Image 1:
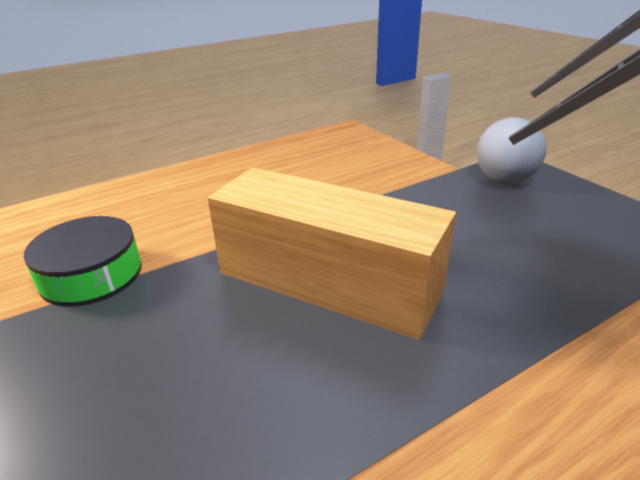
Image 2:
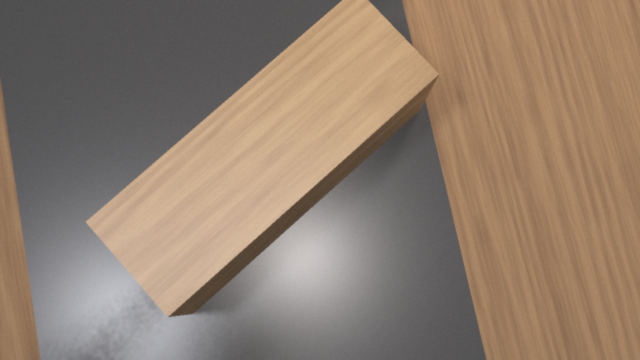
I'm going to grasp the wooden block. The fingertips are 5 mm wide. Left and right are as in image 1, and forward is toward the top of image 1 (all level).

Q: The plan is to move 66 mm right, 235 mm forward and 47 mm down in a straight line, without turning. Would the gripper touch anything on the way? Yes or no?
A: No
